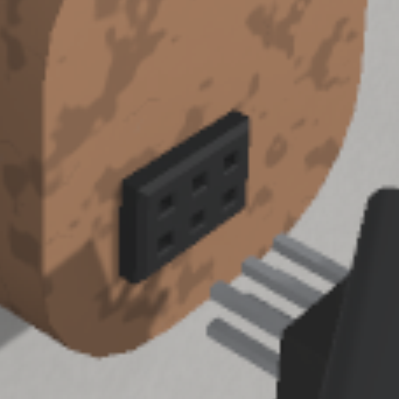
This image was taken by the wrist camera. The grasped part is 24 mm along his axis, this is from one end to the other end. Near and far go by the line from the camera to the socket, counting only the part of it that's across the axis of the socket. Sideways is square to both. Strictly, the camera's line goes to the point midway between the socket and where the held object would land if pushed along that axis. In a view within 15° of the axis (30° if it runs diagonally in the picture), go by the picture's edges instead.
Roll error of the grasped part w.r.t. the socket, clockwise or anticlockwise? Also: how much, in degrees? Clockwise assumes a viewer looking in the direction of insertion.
0 degrees
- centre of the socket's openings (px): (199, 201)
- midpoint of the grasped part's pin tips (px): (244, 282)
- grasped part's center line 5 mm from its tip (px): (314, 322)
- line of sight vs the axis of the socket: 57 degrees
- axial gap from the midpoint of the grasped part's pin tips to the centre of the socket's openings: 4.4 mm
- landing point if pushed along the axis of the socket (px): (187, 250)
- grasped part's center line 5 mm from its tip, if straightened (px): (313, 321)
